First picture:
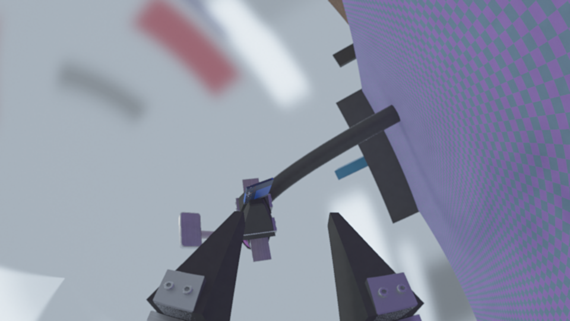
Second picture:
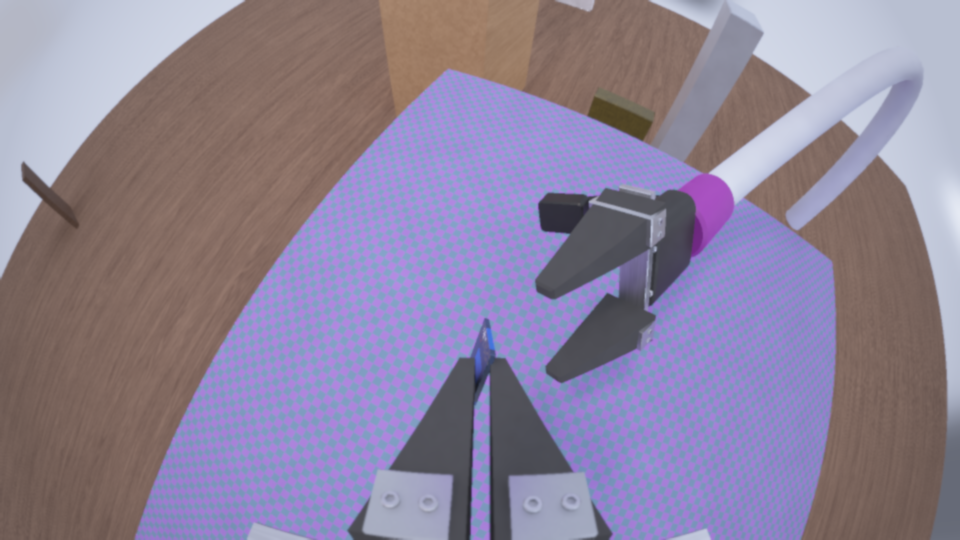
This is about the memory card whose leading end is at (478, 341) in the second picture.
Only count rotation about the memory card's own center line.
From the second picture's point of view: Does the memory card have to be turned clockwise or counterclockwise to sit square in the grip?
Counterclockwise

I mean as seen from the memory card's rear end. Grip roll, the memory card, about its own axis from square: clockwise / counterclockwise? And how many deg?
18° clockwise

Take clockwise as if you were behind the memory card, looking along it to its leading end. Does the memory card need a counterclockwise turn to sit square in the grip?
Yes

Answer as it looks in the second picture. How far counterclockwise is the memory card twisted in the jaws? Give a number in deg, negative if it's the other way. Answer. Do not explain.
-18
